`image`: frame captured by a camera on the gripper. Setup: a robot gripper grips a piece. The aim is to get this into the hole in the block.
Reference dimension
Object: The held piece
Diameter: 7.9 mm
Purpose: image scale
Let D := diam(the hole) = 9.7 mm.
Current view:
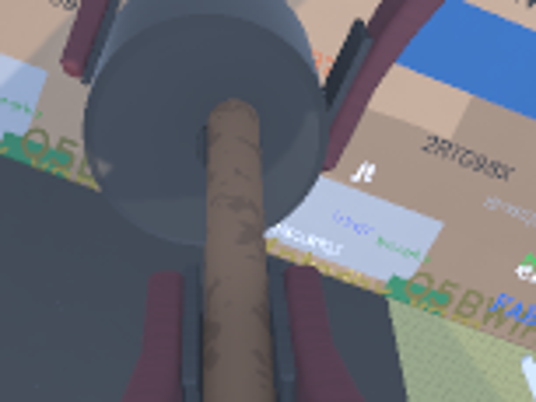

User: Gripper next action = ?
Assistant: Swing the piece's tail end 6° nearer to the camera, pivoting on its tip. Shift the piece 1.1 mm to the left and 4.5 mm further from the camera. Then push it straight in.

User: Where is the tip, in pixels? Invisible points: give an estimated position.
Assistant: (233, 120)

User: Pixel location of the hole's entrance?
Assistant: (228, 146)

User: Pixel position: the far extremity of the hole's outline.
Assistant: (229, 174)

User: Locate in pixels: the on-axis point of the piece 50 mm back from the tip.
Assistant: (236, 305)

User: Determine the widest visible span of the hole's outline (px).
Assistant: 61 px

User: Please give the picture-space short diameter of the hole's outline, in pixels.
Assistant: 56 px

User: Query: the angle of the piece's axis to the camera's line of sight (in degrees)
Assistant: 26°

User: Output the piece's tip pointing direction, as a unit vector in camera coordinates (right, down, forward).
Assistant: [0.03, -0.58, 0.81]

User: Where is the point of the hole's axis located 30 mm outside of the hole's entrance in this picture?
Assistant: (232, 228)

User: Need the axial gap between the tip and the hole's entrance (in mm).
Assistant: 0.5 mm

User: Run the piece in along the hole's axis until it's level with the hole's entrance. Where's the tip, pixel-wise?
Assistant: (233, 119)

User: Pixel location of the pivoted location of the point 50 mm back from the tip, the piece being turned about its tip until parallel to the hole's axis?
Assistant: (242, 270)
